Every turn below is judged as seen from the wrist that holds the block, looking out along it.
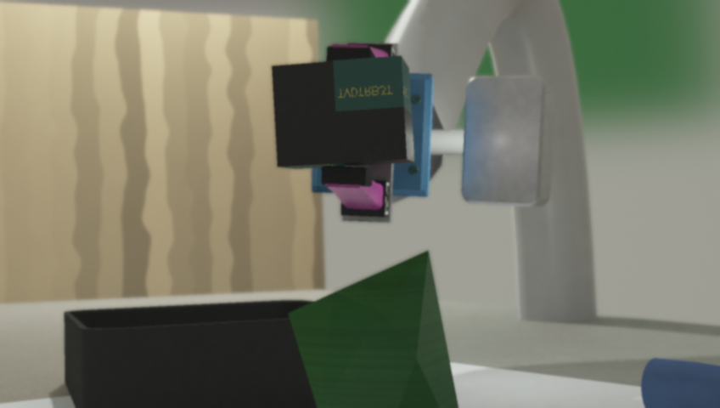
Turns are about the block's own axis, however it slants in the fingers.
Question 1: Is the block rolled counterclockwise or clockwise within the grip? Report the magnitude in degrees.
clockwise, 5.6°
